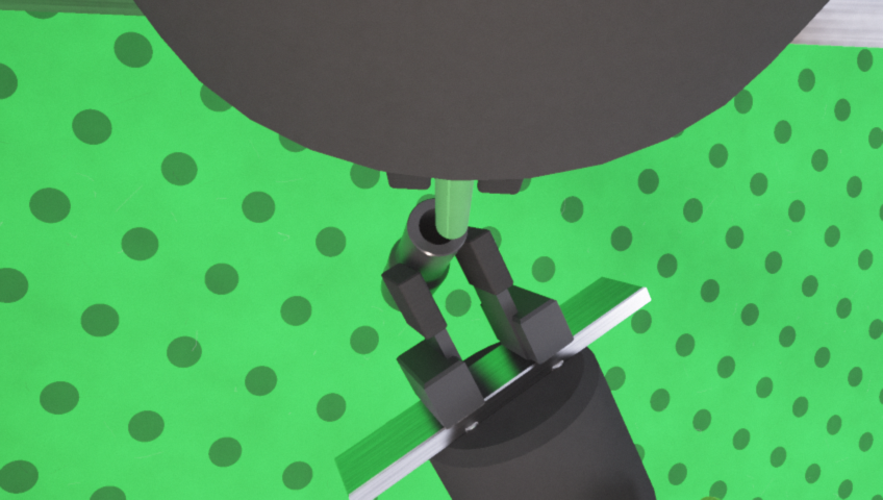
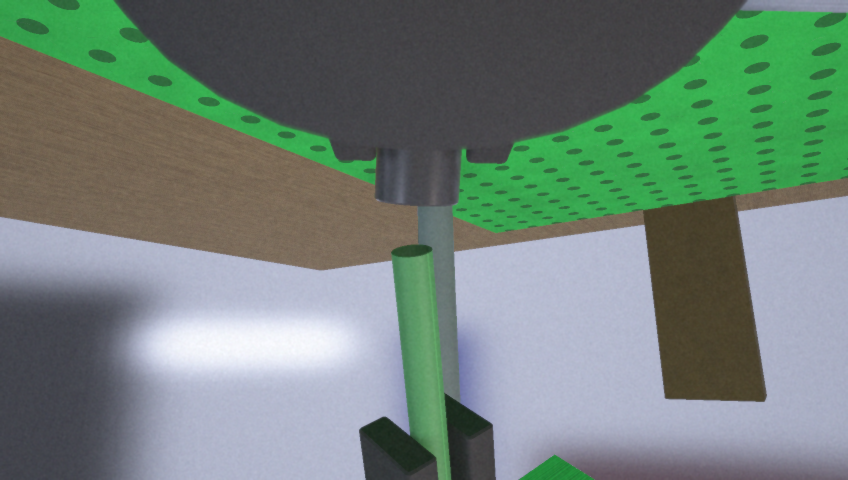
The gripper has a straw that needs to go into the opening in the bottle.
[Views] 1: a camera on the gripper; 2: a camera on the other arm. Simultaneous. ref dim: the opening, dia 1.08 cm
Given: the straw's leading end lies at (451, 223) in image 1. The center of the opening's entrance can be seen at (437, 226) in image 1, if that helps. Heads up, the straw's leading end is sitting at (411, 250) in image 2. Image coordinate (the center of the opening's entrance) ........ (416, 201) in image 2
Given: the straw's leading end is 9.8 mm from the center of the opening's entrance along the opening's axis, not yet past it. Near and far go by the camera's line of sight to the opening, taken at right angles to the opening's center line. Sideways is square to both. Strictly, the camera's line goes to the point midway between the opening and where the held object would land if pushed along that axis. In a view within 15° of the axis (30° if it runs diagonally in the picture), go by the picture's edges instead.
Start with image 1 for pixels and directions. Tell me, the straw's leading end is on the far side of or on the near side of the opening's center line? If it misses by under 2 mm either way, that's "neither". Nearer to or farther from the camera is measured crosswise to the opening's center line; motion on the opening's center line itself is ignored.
neither
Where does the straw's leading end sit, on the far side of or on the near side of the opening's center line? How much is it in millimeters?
Near side, 1 mm
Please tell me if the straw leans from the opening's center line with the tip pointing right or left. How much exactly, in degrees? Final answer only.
Right, 9°
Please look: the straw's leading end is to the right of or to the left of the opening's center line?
Right
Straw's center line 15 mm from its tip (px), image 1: (453, 202)
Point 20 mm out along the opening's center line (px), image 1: (451, 200)
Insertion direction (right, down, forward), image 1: [-0.16, 0.29, 0.94]
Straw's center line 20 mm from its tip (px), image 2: (420, 339)
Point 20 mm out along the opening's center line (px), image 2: (411, 294)
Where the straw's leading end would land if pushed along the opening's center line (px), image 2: (414, 203)
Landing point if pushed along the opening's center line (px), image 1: (445, 235)
